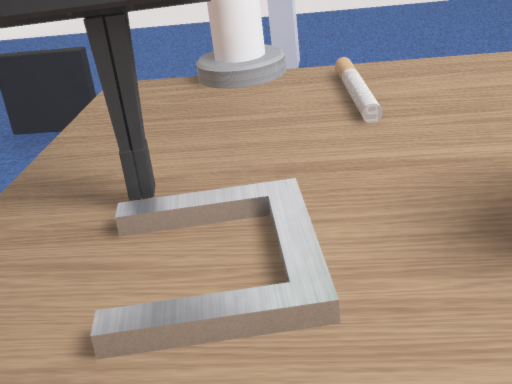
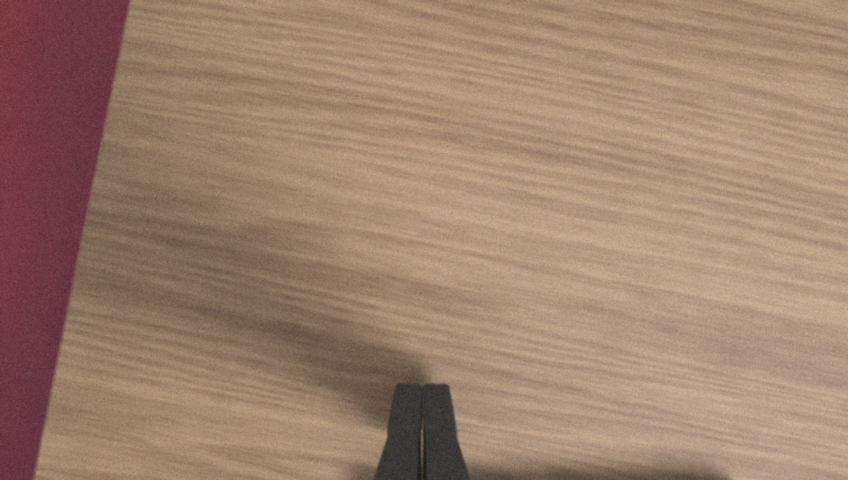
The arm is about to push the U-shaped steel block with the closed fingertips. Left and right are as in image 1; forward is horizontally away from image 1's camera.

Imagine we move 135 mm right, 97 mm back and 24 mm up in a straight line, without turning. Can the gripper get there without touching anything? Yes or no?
No
